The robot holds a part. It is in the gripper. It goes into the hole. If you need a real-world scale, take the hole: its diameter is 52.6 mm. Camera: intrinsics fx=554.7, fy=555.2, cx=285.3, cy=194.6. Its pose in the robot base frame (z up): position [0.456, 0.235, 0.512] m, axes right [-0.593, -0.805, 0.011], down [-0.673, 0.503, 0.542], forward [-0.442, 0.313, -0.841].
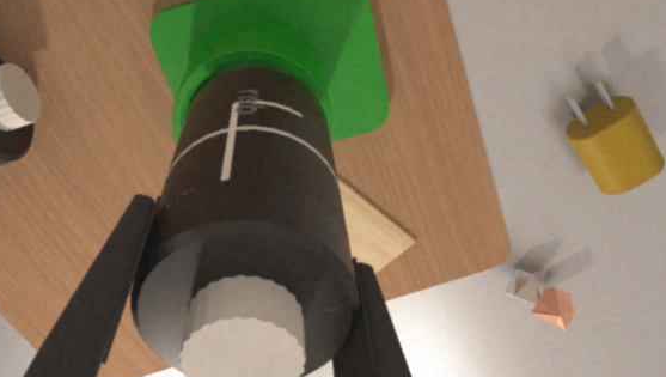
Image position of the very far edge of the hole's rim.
[247, 184]
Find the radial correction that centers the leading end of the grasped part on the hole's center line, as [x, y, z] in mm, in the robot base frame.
[-3.4, 5.7, 0.0]
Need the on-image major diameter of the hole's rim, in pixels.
134 px
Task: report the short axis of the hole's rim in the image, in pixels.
121 px
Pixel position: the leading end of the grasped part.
[256, 134]
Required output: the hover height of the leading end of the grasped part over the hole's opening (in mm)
18 mm
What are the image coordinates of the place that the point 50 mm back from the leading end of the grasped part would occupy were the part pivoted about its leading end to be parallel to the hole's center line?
[251, 213]
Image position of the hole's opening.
[252, 128]
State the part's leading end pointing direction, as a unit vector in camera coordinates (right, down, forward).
[-0.02, -0.54, 0.84]
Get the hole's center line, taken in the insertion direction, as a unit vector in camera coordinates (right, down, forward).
[-0.01, -0.54, 0.84]
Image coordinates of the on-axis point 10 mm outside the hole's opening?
[251, 139]
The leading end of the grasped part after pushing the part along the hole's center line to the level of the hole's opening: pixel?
[258, 114]
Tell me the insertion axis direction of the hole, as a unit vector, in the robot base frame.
[0.00, 0.00, -1.00]
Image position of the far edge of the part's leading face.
[252, 189]
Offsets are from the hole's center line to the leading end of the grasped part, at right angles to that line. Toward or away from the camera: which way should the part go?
Away from the camera
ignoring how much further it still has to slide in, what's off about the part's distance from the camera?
it's too close
